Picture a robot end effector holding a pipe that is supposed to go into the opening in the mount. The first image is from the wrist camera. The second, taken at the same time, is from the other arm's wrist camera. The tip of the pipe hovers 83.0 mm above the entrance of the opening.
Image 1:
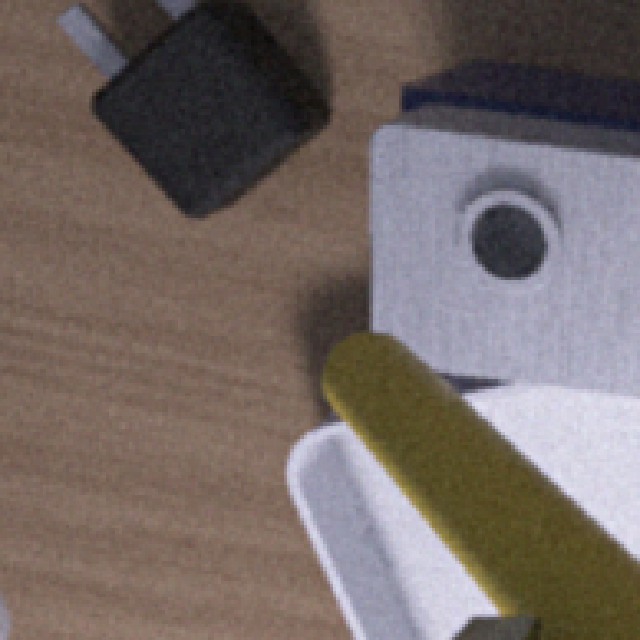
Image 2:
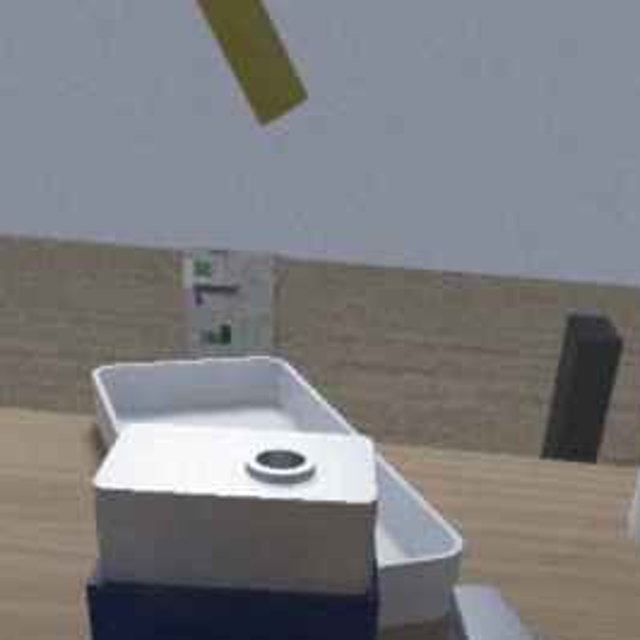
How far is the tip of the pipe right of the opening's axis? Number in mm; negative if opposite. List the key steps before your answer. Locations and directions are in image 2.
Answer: Tip at (284, 111), opening at (280, 459)
Gap along the axis ≈ 83.0 mm
Pushed straight in, it lands at (275, 459)
Its miss has a component of 5.4 px left
Scale that way ≈ 3.73 px/mm
Offset = 5.4 / 3.73 = 1.4 mm
=> -1.4
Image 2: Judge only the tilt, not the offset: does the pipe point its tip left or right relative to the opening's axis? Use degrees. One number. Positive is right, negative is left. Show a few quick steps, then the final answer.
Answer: Tip at (284, 111)
10 mm back along its center line: (261, 65)
If it were straight, that would be at (285, 59)
The difference has a component of 24.3 px left
At about 4.68 px/mm, that's 24.3 / 4.68 = 5.2 mm
Its rear end leans asin(5.2 / 10) = 31° that way, so its tip points right
=> 31
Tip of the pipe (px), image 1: (372, 378)
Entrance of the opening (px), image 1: (508, 242)
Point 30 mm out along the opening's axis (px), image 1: (466, 281)
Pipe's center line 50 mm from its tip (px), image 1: (497, 511)
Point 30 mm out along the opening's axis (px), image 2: (283, 349)
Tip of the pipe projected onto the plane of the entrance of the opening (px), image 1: (516, 242)
